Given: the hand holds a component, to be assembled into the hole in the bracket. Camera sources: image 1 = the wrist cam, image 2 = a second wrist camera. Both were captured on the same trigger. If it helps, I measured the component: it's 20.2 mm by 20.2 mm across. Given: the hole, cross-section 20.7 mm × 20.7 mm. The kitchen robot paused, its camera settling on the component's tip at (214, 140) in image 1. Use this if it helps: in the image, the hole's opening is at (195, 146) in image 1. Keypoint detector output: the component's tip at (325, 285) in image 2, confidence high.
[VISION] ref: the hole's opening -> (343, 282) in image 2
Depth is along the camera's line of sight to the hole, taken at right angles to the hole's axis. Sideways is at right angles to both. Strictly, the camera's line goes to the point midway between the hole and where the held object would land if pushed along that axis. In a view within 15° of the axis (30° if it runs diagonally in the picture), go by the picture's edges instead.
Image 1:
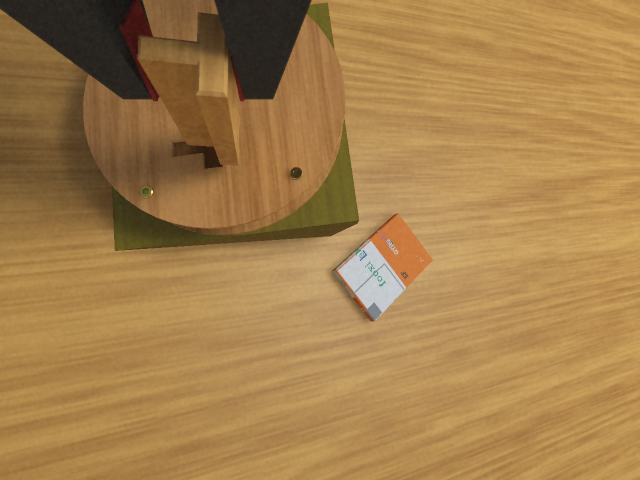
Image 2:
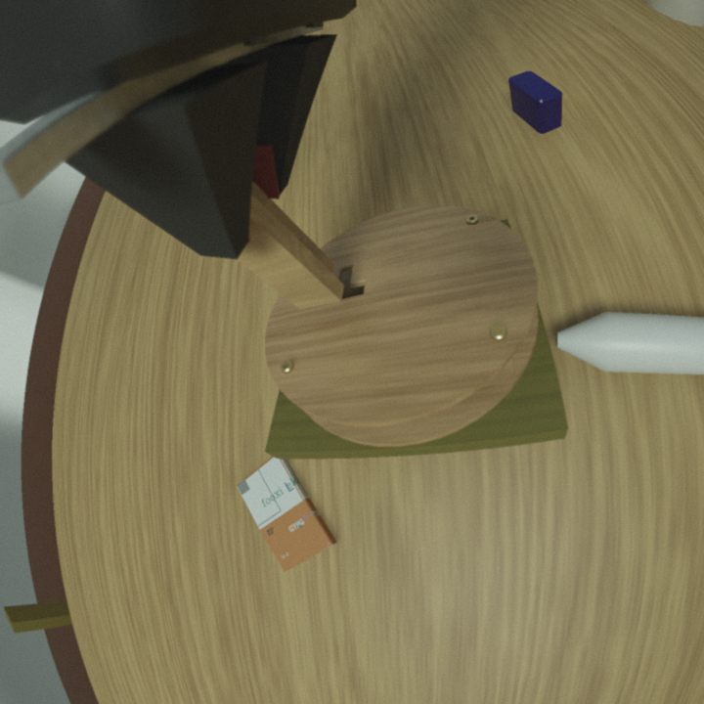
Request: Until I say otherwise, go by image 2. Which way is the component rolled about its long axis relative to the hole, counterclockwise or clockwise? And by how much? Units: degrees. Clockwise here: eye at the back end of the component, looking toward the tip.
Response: 7° clockwise
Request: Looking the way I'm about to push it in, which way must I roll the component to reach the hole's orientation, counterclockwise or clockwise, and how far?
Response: Counterclockwise, 7°.
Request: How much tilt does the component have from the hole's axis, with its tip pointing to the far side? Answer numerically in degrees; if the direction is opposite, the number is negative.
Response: +6
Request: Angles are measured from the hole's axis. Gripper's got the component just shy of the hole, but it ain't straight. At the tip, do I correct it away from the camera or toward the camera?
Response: Toward
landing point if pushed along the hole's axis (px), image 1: (219, 148)
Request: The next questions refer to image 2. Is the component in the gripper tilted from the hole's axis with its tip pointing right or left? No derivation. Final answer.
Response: right
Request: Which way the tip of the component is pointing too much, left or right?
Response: It points too much to the right.
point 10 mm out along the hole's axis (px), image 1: (187, 136)
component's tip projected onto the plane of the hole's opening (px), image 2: (334, 299)
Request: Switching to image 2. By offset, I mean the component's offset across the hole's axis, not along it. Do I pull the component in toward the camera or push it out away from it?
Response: Push it out away from the camera, 8 mm.
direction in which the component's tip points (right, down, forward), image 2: [0.51, 0.40, 0.76]
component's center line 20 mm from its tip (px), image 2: (295, 257)
